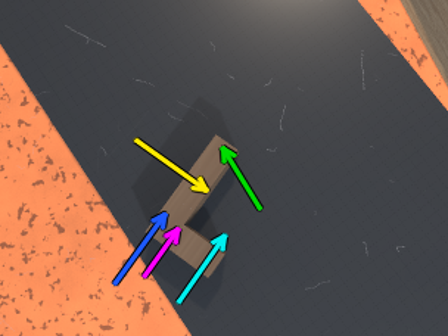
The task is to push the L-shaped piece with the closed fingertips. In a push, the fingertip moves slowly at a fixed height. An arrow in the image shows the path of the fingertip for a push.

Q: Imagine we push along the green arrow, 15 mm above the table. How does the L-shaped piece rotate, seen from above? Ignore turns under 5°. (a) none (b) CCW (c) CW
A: b
